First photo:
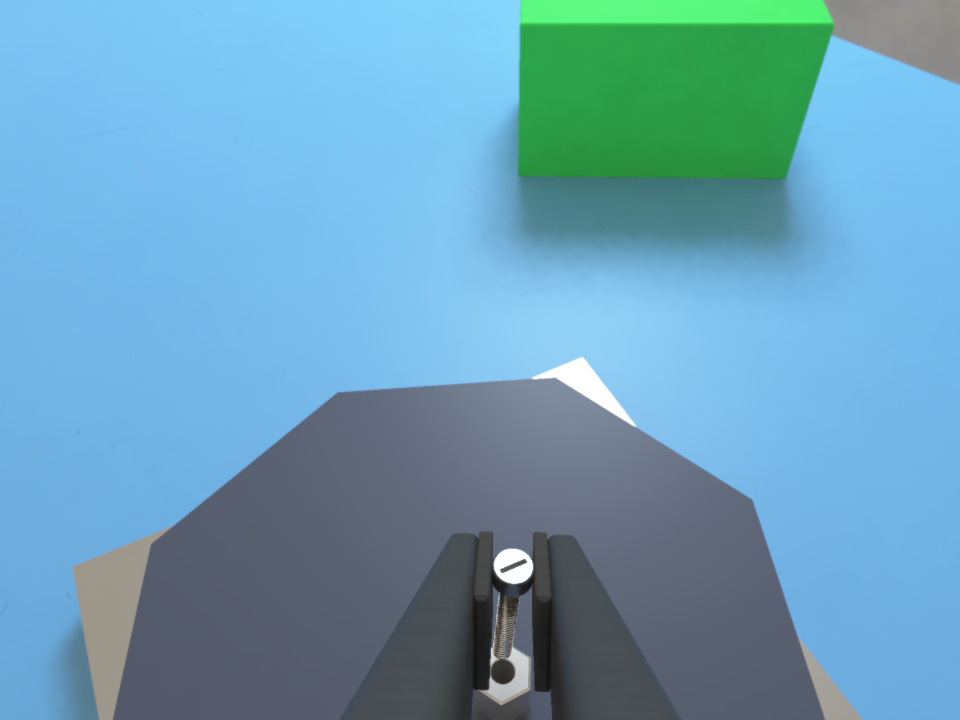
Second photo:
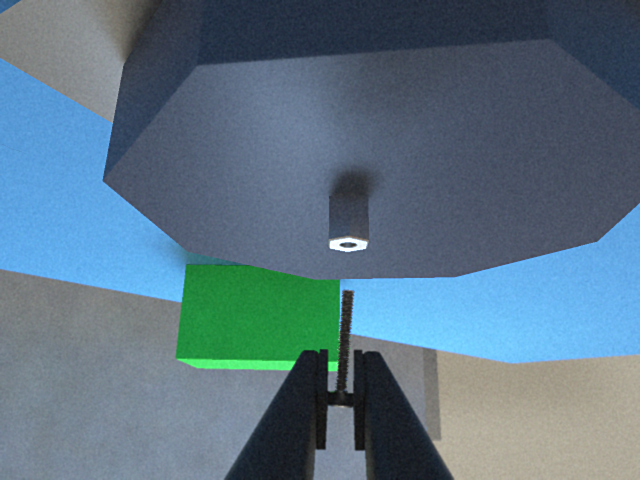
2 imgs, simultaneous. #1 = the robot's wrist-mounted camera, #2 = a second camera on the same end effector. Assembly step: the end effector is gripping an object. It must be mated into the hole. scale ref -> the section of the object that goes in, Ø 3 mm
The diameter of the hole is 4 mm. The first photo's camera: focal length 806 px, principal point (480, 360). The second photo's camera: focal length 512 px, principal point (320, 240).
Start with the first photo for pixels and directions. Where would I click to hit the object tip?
(502, 651)
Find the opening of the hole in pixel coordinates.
(502, 671)
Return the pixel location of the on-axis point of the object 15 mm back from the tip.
(508, 602)
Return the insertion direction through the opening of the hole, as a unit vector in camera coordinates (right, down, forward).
[0.03, 0.65, 0.76]
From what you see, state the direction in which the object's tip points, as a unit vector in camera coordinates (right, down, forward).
[-0.04, 0.71, 0.71]
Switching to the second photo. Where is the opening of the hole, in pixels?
(348, 245)
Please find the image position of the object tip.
(348, 290)
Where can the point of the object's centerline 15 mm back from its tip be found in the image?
(343, 359)
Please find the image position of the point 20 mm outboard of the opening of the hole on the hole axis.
(348, 331)
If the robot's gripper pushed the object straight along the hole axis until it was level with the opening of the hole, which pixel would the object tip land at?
(348, 243)
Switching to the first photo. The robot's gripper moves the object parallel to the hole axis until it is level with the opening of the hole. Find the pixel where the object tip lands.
(502, 676)
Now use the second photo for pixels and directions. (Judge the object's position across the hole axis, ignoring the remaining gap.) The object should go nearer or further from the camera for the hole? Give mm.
Further, 0.9 mm.
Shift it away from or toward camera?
Away
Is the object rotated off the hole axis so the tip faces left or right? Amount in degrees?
4° right
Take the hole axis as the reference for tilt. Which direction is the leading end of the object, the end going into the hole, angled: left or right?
right
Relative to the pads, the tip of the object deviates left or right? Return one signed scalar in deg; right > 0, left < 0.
+4
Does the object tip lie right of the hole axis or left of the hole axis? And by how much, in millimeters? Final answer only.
0.0 mm
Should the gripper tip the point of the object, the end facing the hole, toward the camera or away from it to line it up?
Away from it
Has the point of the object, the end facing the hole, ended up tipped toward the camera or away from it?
Toward the camera
